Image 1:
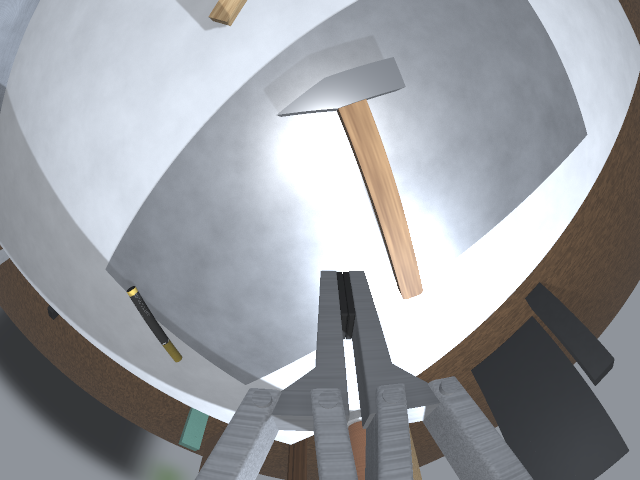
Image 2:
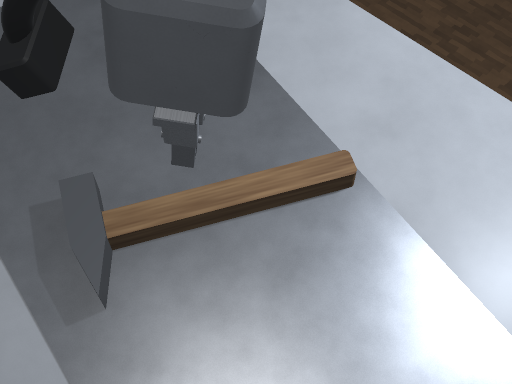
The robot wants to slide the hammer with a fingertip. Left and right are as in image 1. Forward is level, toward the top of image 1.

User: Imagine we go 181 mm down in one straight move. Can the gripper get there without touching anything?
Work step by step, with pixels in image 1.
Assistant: Path of the gripper's tip: (341, 284) to (325, 185)
Height above the table: 161 mm to -20 mm
After 162 mm, a finger hits the table at (323, 196).
Answer: No.
